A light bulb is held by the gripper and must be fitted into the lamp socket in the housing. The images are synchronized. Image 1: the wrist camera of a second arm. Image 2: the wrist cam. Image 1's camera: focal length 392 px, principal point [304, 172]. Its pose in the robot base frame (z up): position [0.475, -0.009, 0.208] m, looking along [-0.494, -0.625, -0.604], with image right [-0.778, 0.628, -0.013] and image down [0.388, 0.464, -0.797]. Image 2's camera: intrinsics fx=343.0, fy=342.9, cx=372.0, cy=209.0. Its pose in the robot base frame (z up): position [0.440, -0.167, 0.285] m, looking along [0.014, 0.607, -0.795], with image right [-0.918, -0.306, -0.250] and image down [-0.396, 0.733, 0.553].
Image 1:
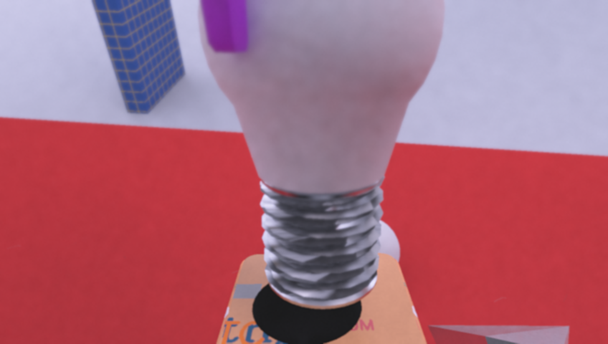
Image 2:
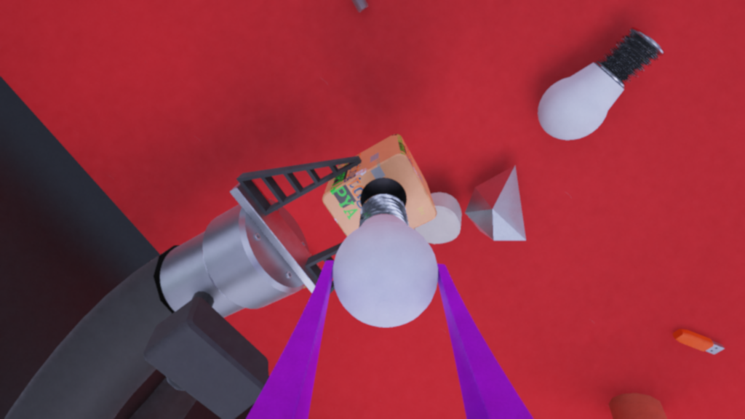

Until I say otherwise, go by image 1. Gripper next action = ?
Move the light bulb 3.7 mm left and 2.3 mm farther from the camera. Then guide it straight in.
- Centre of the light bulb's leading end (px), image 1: [321, 274]
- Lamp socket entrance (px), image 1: [306, 304]
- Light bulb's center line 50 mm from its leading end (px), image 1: [319, 45]
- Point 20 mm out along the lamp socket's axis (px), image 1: [304, 231]
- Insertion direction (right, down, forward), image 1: [0.03, 0.94, 0.35]
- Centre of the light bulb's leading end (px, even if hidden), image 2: [383, 214]
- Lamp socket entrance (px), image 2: [383, 199]
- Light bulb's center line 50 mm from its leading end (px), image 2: [384, 267]
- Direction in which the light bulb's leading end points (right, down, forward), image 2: [0.02, -0.43, 0.90]
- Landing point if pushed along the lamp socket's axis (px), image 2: [383, 206]
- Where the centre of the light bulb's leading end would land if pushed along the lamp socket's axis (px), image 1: [322, 310]
